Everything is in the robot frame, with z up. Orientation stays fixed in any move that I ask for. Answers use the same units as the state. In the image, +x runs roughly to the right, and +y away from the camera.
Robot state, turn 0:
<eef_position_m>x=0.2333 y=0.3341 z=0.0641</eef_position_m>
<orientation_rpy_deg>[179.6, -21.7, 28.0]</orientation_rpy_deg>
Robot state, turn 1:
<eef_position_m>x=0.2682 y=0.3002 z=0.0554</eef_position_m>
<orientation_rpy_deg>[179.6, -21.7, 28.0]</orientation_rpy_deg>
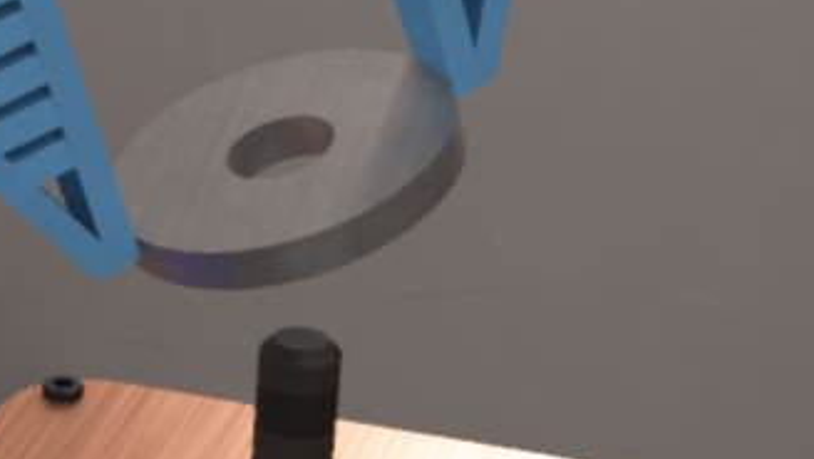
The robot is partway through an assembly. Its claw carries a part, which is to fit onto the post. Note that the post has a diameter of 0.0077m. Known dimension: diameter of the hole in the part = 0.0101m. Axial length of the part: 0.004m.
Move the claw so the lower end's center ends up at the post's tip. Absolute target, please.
x=0.2700 y=0.3002 z=0.0405
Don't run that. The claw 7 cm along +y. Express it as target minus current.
x=0.0000 y=0.0700 z=0.0000
